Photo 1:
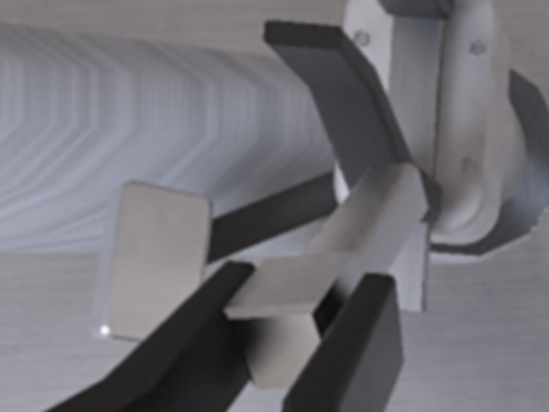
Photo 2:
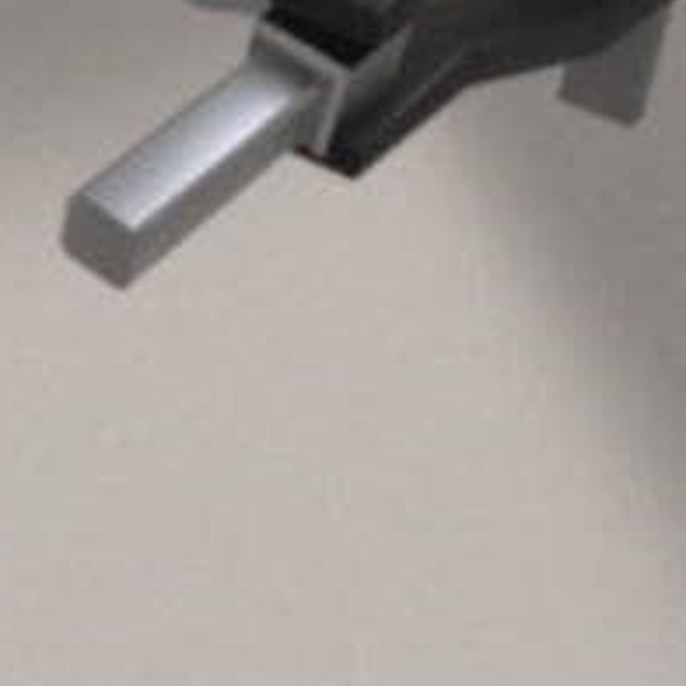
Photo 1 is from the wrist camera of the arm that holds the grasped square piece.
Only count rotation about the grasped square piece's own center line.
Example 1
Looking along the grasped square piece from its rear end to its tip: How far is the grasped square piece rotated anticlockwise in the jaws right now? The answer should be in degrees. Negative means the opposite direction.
9
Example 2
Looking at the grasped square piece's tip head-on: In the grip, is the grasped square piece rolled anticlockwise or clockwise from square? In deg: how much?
9° clockwise
